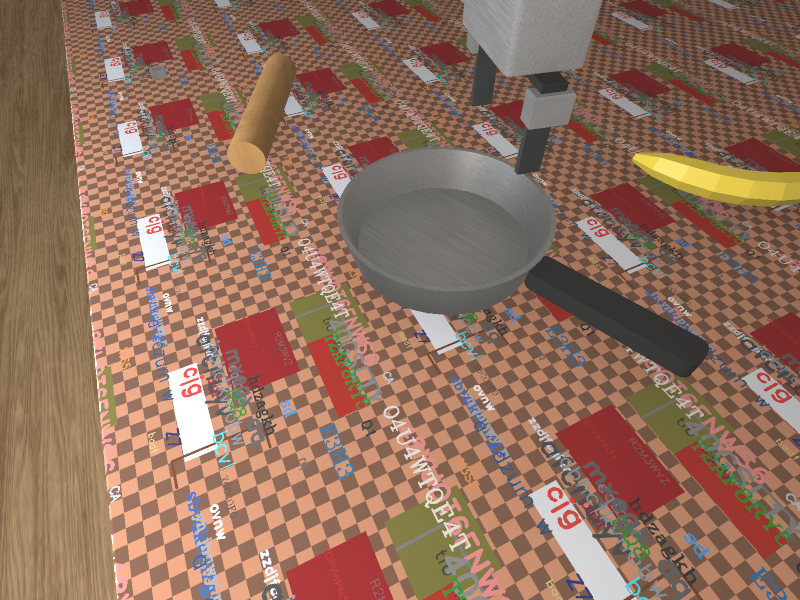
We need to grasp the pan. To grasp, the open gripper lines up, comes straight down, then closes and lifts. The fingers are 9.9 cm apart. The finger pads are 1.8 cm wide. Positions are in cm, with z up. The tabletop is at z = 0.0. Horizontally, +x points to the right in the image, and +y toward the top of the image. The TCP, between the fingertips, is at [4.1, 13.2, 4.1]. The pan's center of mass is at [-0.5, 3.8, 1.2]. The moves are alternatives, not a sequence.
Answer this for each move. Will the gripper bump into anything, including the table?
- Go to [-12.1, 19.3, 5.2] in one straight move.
No.
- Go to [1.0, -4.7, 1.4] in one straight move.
Yes.
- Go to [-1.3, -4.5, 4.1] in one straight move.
No.
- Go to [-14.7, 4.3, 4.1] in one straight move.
No.
